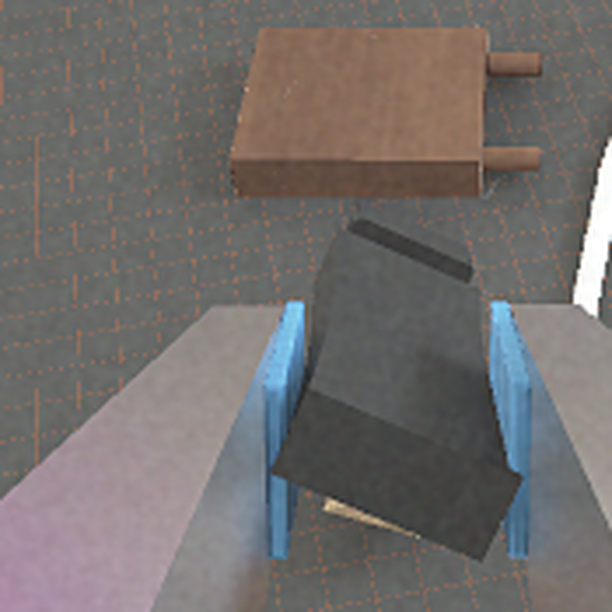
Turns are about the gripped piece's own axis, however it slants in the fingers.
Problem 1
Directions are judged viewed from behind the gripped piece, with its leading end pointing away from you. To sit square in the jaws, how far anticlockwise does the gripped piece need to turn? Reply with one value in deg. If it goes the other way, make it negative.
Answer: 25
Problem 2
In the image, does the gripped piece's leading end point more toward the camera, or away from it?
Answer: Away
